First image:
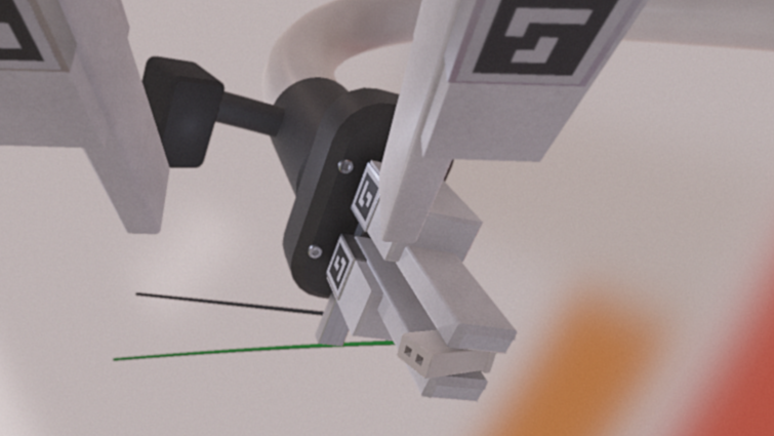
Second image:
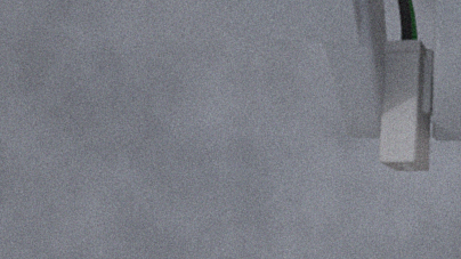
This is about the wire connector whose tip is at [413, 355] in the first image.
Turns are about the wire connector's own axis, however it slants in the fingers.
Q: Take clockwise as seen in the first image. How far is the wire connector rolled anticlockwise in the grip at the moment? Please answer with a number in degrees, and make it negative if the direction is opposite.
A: +12.1
